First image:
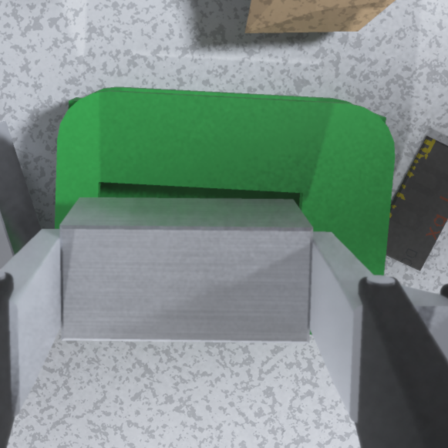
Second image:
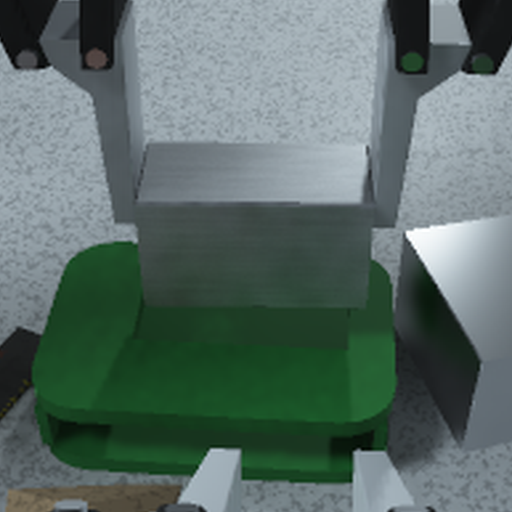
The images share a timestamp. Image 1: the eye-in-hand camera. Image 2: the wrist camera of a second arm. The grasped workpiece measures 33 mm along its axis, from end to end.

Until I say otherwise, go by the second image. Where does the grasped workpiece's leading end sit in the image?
(256, 274)

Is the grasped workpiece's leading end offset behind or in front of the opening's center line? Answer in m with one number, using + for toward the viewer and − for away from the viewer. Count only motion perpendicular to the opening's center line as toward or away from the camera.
0.0002

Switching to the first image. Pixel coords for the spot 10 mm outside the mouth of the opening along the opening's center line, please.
(198, 245)

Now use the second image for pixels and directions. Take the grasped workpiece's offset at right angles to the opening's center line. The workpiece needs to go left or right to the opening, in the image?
Left

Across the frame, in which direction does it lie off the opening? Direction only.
right

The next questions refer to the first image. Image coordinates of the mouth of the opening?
(197, 235)

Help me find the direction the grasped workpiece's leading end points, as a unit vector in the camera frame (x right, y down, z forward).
[0.02, -0.14, 0.99]

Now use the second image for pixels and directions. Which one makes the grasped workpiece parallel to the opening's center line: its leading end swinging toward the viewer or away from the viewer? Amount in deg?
0°

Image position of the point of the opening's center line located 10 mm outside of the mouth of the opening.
(243, 280)

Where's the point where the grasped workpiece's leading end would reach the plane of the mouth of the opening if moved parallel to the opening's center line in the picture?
(256, 309)

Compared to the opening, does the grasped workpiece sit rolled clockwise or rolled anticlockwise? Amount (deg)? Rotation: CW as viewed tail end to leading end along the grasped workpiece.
Anticlockwise, 3°

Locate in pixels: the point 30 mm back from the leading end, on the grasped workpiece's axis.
(255, 180)

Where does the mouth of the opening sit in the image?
(243, 308)

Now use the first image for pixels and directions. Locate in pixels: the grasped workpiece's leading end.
(185, 247)

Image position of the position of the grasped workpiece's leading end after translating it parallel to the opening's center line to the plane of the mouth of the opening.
(185, 235)

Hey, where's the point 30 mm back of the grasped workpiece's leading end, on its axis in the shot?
(185, 281)

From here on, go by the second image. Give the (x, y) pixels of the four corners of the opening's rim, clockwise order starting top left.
(147, 271), (349, 280), (349, 349), (131, 339)

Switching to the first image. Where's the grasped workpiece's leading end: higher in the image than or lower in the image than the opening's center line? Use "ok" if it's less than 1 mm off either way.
ok

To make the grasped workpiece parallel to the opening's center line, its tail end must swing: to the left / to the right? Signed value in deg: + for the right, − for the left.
0
